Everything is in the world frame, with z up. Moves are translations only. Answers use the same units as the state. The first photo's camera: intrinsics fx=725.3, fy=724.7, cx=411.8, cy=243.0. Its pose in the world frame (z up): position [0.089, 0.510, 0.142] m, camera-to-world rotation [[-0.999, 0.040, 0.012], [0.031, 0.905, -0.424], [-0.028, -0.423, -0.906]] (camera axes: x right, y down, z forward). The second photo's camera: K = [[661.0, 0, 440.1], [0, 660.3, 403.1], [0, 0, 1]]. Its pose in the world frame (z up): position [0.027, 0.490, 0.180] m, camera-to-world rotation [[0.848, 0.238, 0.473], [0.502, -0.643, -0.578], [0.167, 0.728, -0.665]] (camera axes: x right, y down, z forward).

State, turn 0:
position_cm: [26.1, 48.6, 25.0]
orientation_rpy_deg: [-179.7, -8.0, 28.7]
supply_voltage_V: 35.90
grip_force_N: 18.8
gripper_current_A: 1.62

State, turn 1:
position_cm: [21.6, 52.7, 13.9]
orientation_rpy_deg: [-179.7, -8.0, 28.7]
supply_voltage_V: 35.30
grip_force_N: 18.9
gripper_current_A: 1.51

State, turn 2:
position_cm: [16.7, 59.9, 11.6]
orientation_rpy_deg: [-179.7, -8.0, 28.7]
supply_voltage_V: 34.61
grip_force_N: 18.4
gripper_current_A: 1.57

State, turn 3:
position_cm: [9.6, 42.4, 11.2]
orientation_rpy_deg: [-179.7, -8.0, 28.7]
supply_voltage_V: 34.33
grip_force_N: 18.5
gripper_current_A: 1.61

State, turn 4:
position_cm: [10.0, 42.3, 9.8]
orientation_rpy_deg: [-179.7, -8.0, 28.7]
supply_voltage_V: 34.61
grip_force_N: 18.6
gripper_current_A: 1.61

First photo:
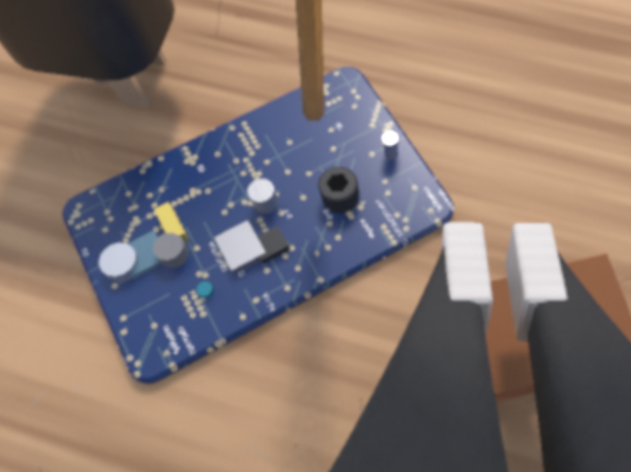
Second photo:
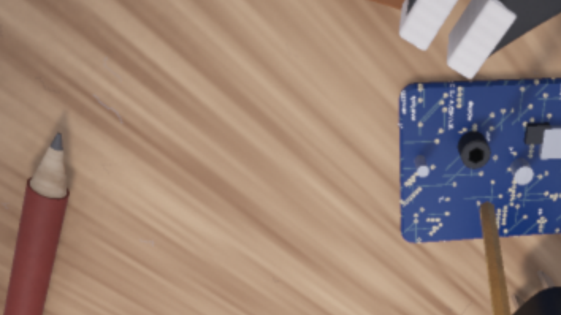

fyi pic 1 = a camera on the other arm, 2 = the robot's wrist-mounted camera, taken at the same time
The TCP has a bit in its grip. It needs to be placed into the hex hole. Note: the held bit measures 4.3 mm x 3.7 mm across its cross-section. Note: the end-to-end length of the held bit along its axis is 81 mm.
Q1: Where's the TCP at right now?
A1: [10.0, 42.3, 9.8]
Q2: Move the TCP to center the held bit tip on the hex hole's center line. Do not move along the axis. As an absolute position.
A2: [9.7, 42.8, 9.8]
